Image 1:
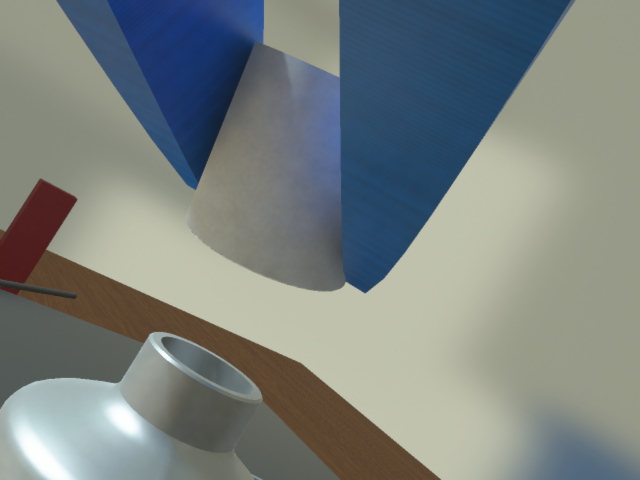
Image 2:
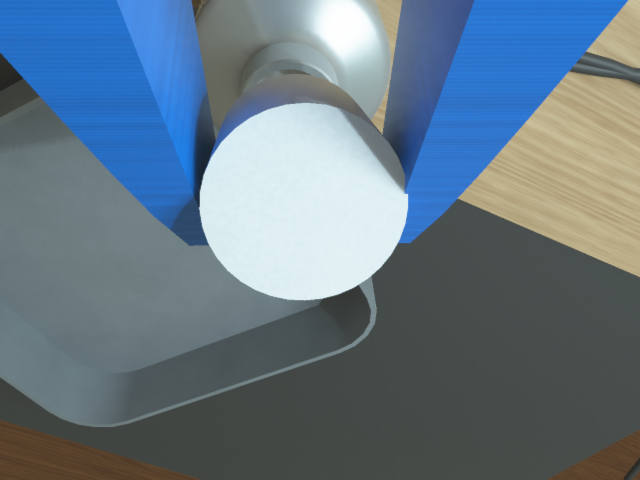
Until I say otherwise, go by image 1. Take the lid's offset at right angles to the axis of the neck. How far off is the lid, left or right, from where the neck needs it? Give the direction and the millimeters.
1.7 mm left
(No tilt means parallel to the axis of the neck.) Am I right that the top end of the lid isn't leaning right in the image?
Yes
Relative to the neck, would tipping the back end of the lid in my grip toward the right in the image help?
Yes
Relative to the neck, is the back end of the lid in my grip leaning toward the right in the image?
No
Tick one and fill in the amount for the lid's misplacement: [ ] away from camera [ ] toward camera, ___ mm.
Toward camera, 1.8 mm
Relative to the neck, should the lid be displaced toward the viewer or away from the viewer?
Away from the viewer
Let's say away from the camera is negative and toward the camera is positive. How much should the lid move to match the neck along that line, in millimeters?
-1.8 mm
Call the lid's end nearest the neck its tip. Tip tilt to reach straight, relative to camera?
16° toward the camera.
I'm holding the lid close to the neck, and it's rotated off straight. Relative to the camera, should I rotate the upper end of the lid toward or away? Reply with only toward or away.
away
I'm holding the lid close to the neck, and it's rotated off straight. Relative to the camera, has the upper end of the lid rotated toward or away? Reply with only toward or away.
toward
